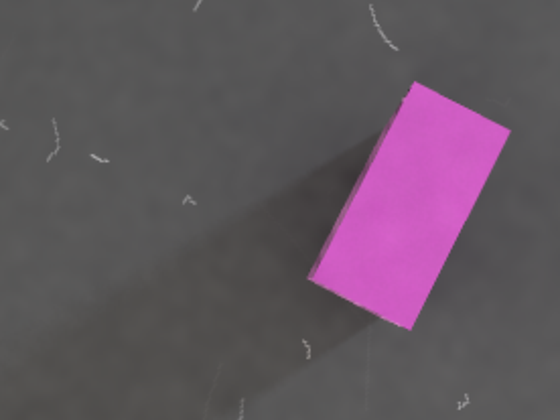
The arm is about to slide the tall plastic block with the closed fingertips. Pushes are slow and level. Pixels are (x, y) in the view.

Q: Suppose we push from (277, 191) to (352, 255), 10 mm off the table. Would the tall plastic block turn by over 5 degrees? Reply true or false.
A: true
